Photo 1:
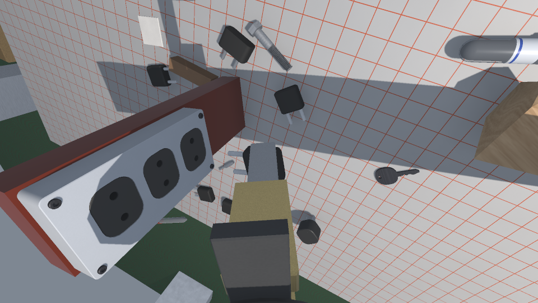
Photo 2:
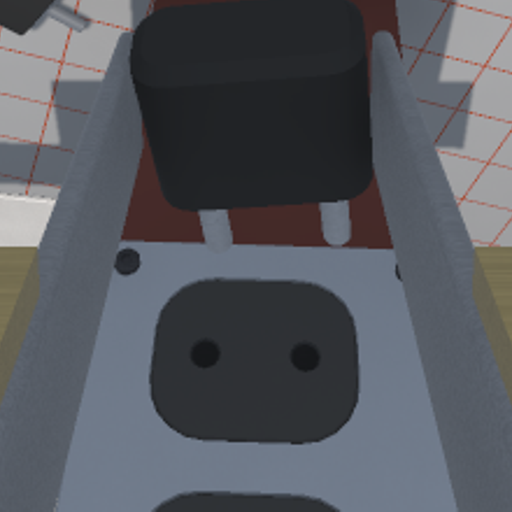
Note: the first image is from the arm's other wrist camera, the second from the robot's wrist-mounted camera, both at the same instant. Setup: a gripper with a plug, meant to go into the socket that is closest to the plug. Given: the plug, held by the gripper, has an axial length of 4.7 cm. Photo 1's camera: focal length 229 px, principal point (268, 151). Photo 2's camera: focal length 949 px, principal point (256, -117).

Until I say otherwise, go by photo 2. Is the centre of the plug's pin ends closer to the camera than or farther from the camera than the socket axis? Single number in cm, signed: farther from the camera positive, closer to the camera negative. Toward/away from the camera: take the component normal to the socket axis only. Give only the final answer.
-0.34

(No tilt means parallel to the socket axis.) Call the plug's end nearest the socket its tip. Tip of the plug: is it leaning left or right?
Right.

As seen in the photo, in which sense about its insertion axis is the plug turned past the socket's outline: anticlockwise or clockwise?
anticlockwise

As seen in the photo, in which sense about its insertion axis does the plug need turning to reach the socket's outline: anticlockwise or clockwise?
clockwise

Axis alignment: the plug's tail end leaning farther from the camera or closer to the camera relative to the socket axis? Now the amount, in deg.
0°

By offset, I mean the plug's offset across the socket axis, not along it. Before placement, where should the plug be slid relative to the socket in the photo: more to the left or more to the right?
It should be slid more to the left.
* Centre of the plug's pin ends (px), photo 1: (231, 162)
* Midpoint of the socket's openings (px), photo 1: (194, 149)
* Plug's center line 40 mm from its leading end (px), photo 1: (273, 166)
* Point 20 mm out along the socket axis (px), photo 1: (212, 153)
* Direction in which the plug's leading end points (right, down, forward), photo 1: [-0.91, -0.05, 0.40]
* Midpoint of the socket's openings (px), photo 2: (255, 354)
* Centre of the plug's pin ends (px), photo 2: (278, 239)
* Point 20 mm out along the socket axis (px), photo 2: (255, 295)
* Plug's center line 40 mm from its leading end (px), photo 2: (250, 63)
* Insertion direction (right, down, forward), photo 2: [0.00, 0.81, 0.58]
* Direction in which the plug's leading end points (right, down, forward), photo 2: [0.11, 0.82, 0.57]
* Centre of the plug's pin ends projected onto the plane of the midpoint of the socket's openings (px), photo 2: (274, 373)
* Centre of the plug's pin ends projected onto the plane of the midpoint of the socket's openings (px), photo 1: (192, 154)
